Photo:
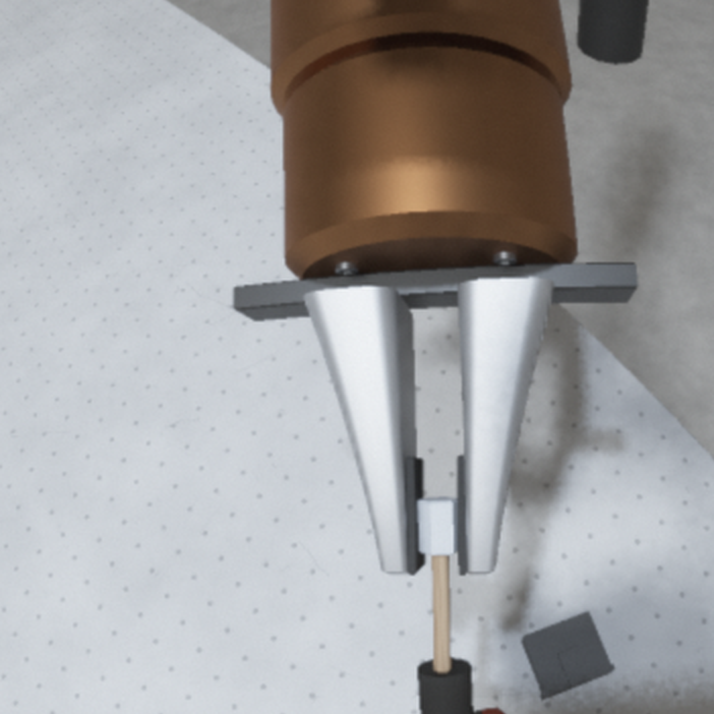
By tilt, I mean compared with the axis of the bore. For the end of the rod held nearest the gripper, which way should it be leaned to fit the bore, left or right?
left
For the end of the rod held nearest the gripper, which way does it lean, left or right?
right
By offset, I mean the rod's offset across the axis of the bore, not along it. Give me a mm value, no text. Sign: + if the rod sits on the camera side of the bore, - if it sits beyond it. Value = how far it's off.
2.9
